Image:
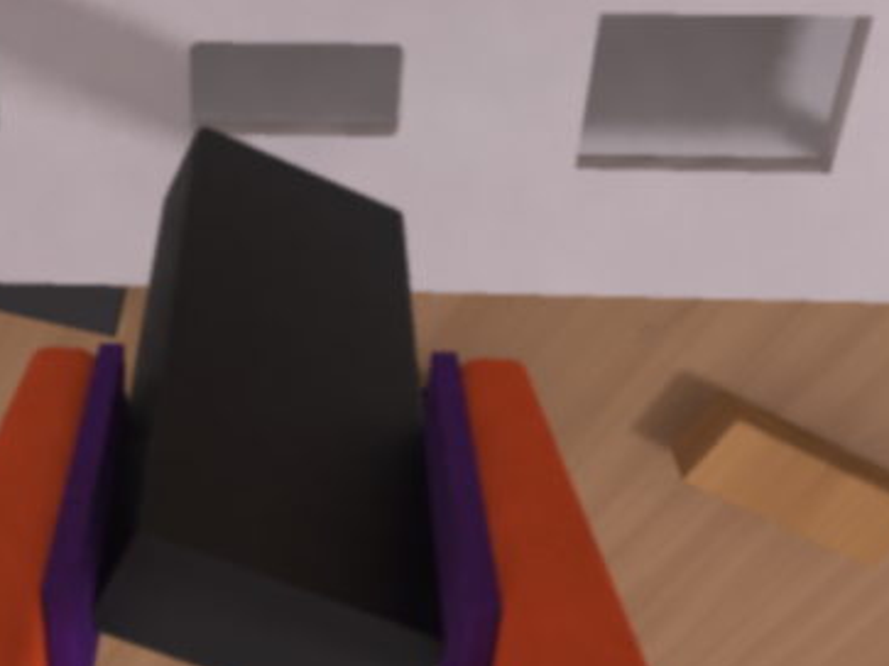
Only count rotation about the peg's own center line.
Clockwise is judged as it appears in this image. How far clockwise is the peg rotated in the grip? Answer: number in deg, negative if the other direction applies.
24
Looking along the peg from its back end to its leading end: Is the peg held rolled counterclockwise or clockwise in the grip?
Clockwise
